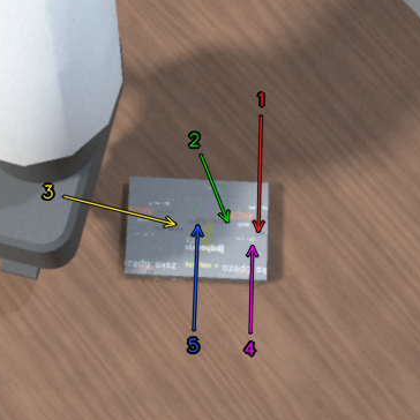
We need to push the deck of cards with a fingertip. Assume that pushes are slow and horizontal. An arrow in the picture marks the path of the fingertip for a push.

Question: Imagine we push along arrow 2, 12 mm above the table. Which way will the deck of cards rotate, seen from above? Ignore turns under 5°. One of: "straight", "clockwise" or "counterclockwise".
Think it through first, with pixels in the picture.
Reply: The push goes from [200, 154] to [227, 221].
In the picture, it goes mostly down.
The center of mass is at [196, 230].
The push's line passes right of the center of mass.
Pushing down, right of the center of mass, turns it clockwise.
Answer: clockwise
